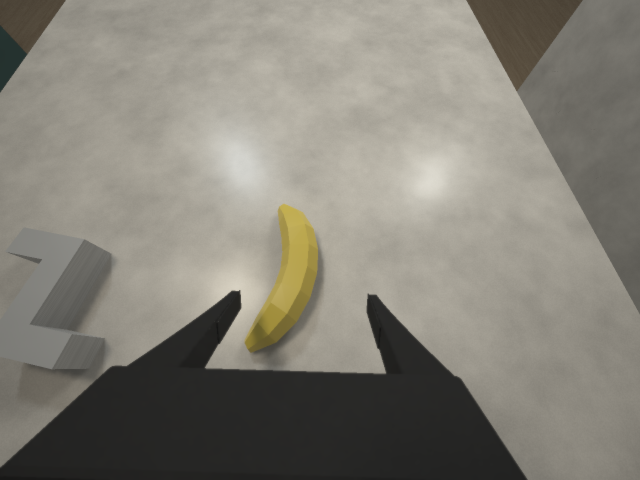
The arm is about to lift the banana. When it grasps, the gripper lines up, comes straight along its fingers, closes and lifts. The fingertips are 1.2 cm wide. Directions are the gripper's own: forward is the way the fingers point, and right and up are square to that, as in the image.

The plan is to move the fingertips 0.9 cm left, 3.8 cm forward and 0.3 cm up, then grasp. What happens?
It's held firmly, and lifts cleanly.

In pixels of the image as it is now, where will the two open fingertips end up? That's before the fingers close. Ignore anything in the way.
(244, 270) and (346, 272)

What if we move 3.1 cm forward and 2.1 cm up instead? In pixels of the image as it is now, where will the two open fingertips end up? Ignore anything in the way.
(253, 249) and (361, 252)

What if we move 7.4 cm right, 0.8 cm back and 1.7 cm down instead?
(366, 335) and (495, 338)
